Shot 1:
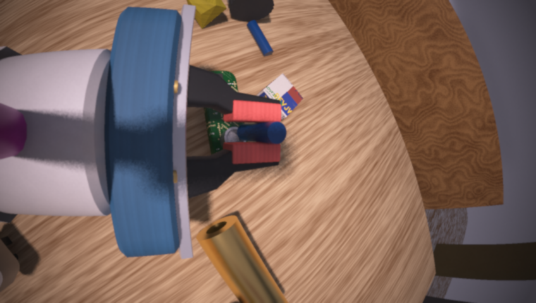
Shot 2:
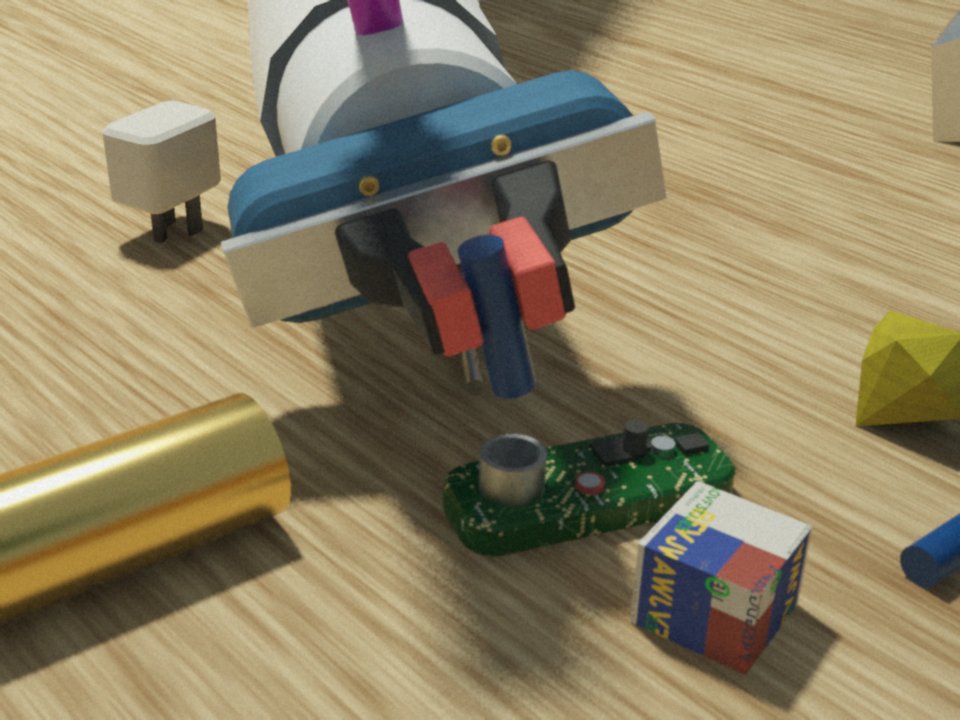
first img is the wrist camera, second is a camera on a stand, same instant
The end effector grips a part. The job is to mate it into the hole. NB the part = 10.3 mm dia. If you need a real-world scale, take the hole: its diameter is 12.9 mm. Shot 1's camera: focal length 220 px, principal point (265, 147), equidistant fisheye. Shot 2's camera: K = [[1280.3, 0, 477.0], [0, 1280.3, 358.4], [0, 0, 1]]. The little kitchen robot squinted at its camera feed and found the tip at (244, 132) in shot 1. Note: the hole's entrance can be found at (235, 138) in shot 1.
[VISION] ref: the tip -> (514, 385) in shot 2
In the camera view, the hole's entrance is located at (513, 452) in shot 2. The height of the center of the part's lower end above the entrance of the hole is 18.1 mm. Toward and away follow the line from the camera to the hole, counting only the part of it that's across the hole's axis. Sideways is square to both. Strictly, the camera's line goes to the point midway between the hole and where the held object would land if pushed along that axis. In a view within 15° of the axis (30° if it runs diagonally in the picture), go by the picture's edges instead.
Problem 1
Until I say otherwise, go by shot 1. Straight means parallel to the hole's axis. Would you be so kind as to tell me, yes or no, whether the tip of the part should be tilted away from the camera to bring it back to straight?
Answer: No
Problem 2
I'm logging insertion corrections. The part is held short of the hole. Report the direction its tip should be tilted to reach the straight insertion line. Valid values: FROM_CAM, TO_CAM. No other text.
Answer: TO_CAM
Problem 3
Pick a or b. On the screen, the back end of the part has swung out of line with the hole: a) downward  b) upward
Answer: a
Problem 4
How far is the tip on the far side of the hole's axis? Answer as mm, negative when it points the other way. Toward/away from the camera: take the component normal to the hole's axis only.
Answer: -1.0
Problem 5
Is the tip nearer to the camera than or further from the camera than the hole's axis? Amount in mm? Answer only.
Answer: Nearer, 1.0 mm
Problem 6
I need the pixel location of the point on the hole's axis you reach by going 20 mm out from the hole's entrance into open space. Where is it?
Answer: (247, 131)
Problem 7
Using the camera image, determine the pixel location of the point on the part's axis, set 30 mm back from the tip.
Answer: (269, 132)
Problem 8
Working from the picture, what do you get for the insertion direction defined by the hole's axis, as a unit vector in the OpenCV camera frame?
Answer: [-0.48, 0.17, 0.86]
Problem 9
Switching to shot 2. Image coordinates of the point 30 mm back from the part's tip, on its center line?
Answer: (487, 274)
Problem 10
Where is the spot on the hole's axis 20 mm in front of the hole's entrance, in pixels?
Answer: (516, 380)
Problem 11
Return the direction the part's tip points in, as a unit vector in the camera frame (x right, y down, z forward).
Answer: [0.21, 0.82, 0.53]
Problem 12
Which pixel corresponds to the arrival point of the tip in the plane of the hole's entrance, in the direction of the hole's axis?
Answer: (511, 450)
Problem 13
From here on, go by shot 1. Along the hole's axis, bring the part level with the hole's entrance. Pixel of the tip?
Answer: (234, 138)
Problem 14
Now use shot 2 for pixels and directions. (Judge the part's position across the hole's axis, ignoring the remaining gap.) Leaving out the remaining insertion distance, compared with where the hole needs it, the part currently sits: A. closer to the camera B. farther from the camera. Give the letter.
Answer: B
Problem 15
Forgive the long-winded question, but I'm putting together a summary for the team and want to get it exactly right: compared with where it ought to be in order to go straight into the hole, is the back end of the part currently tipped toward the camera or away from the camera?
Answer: Toward
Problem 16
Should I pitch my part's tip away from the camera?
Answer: No.
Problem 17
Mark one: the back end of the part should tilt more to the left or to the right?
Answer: right
